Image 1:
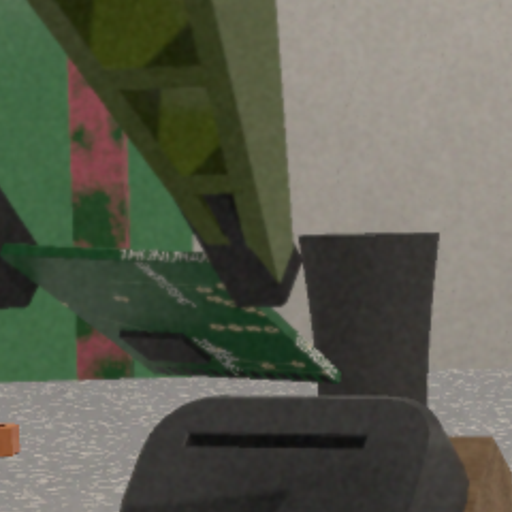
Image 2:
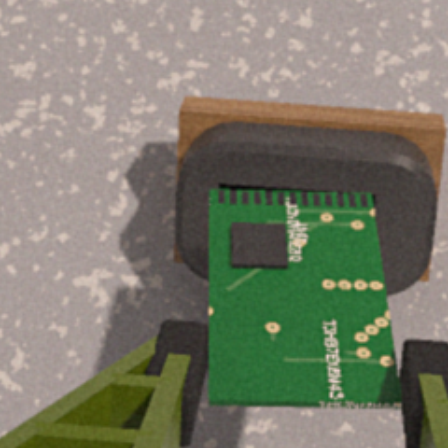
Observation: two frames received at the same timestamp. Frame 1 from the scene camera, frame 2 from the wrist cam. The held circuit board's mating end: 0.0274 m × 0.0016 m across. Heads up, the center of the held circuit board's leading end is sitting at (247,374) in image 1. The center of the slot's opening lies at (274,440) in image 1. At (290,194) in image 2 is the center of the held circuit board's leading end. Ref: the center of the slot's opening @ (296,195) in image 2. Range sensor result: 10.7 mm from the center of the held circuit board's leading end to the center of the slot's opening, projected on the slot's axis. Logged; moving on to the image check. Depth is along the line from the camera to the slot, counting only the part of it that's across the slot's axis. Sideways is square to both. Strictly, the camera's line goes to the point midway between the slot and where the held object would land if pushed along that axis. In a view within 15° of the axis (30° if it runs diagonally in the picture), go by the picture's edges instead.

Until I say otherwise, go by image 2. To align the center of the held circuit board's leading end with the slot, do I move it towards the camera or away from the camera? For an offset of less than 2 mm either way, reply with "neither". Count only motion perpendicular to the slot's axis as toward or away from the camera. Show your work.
Image 2: tip at (290,194), slot at (296,195)
Image 1: tip at (247,374), slot at (274,440)
Let g be the gap along the axis, d the offset away from image 2's camera, and s the offset to the right in image 2
s ≈ -1.0 mm
In image 2 it looks -0.1 mm out along the axis: 0.34 g + 0.94 d + 0.01 s = -0.1
In image 1 it looks 9.8 mm out along the axis: 0.67 g - 0.54 d - 0.51 s = 9.8
Solving: g = 10.7 mm, d = -4.0 mm
Final answer: Away

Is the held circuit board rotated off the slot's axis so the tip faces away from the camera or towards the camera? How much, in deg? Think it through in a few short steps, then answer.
Tip at (290,194)
30 mm back along its center line: (299,316)
If it were straight, that would be at (283,263)
The difference has a component of 55.5 px away from the camera
At about 6.08 px/mm, that's 55.5 / 6.08 = 9.1 mm
Its back end leans asin(9.1 / 30) = 18° that way, so its tip points towards the camera
Final answer: 18° towards

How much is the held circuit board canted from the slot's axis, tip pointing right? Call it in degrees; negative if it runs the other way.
-6
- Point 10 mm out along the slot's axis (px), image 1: (247,400)
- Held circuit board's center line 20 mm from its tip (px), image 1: (193,328)
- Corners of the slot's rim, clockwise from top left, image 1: (188,433), (366,435), (362,448), (183,445)
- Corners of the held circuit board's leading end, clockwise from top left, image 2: (209,188), (371,192), (370,200), (209,196)
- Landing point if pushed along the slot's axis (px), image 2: (292,174)
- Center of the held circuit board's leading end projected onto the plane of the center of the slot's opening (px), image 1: (276,417)

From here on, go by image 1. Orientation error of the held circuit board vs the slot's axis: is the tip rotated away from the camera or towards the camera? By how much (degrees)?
17° away
